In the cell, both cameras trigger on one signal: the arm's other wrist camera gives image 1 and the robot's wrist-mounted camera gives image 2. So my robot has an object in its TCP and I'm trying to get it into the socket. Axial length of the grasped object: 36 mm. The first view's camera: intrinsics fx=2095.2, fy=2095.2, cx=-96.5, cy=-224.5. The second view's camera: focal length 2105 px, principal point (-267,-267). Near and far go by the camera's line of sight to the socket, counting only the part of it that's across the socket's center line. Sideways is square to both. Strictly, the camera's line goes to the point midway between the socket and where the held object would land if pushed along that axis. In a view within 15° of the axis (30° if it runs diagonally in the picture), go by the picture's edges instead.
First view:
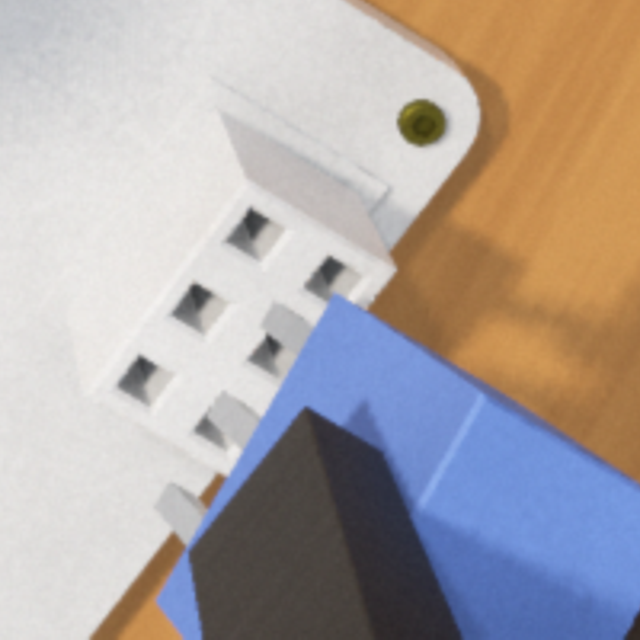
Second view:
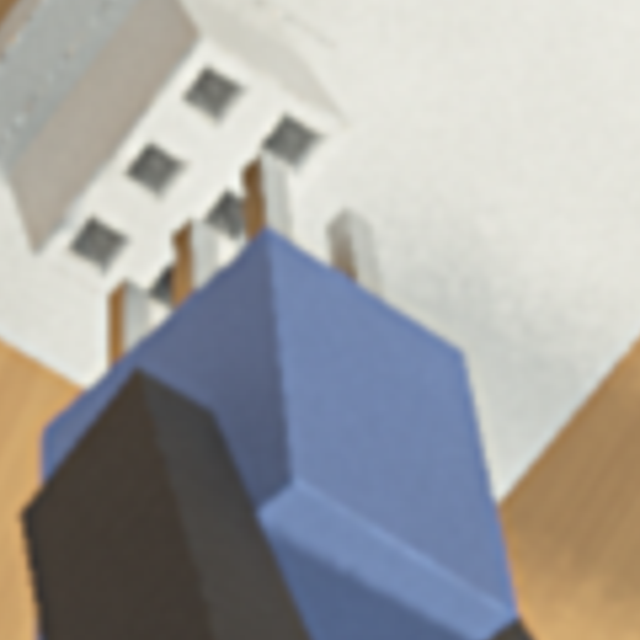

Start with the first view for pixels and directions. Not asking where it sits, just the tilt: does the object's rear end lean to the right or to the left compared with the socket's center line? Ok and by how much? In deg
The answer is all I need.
right, 14°
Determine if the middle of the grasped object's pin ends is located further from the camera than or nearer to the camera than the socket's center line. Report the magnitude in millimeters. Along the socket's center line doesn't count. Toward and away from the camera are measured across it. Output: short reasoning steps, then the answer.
The first view: tip at (267,434), socket at (240,335)
The second view: tip at (235,258), socket at (192,194)
Let g be the gap along the axis, d the offset away from the first view's camera, and s the offset to the right in the first view
s ≈ -0.6 mm
In the first view it looks 7.6 mm out along the axis: 0.53 g + 0.85 d = 7.6
In the second view it looks 5.6 mm out along the axis: 0.51 g - 0.85 d - 0.12 s = 5.6
Solving: g = 12.6 mm, d = 1.1 mm
Final answer: further, 1.1 mm
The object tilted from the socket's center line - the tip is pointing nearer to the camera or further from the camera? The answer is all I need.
further
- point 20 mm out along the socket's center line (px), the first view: (289,475)
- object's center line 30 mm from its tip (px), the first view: (446,597)
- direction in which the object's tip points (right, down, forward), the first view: [-0.21, -0.04, 0.98]
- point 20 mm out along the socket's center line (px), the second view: (258,324)
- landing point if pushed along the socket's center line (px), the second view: (195,180)
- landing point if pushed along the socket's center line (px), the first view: (237,348)
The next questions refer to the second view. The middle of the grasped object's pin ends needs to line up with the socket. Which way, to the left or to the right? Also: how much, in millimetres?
left, 0.7 mm
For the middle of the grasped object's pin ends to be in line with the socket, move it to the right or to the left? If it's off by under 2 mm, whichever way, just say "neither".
neither
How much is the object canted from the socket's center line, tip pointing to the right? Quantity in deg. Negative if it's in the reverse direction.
15
